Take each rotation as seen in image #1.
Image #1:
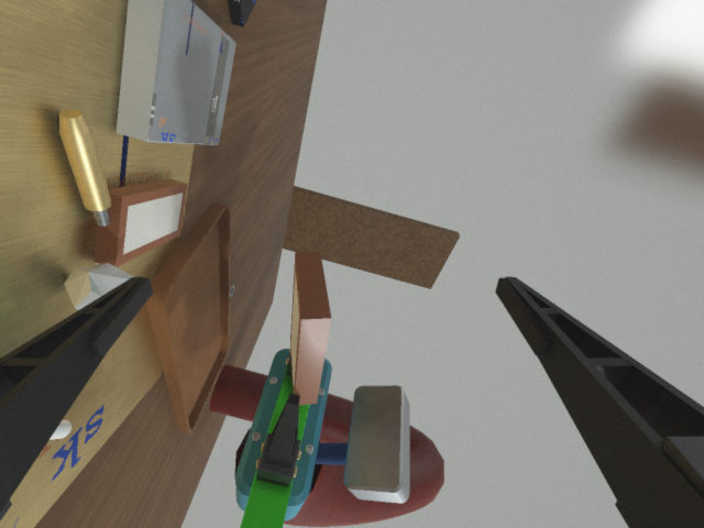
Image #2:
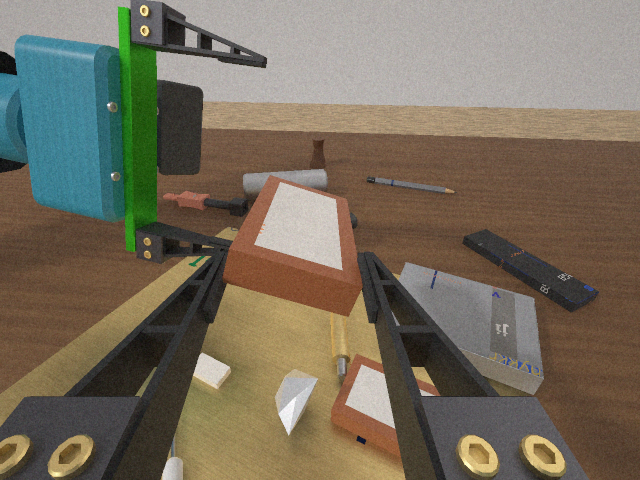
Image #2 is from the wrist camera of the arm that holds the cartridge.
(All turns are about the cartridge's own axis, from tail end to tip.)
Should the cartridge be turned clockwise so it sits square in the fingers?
Yes
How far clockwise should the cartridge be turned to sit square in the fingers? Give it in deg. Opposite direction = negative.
17
